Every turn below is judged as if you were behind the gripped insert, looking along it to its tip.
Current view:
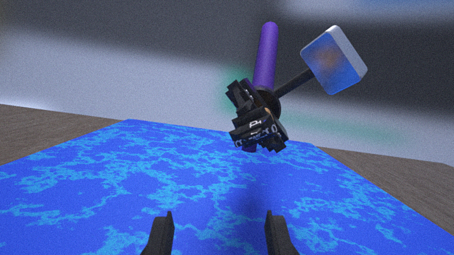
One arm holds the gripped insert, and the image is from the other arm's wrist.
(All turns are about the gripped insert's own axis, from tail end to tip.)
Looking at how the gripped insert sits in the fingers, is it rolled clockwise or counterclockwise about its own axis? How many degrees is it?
counterclockwise, 12 degrees
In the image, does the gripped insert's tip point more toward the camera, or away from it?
toward
